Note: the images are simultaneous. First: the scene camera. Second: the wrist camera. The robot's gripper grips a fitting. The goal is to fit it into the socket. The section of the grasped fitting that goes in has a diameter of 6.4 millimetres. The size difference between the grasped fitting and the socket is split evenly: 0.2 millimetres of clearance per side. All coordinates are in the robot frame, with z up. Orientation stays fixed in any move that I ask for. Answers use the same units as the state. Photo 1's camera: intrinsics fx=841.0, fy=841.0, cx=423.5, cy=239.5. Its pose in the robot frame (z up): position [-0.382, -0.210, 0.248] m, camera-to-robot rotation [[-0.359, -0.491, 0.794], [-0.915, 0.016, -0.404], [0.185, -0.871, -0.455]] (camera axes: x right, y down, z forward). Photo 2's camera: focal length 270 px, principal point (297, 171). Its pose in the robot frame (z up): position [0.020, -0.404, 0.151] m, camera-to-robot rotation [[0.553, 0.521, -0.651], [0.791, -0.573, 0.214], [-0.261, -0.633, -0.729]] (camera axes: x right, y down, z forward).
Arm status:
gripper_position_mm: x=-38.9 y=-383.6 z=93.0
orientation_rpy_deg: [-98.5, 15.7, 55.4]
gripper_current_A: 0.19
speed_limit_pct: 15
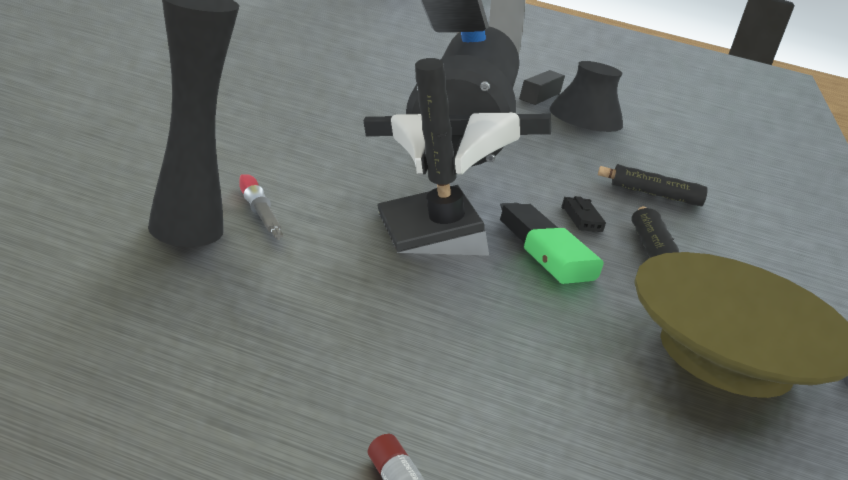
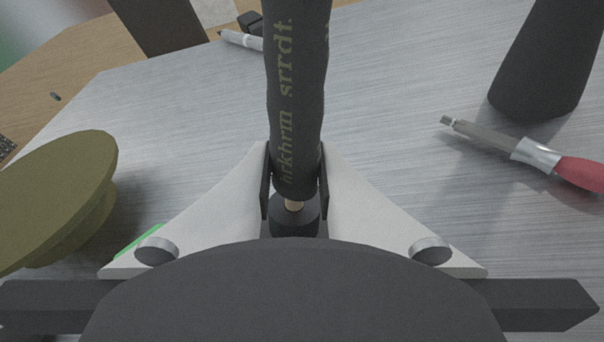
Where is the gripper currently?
x=-38.9 y=-383.6 z=93.0
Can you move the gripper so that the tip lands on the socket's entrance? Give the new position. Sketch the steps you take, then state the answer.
Now at x=-38.9 y=-383.6 z=93.0
Move by x=0.0 y=-0.1 z=-0.1
x: -38.9 + 0.0 = -38.9
y: -383.6 - 0.1 = -383.7
z: 93.0 - 0.1 = 92.9
Final answer: x=-38.9 y=-383.7 z=92.9
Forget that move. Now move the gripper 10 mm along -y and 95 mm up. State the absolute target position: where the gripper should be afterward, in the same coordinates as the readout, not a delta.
x=-38.9 y=-393.6 z=188.0
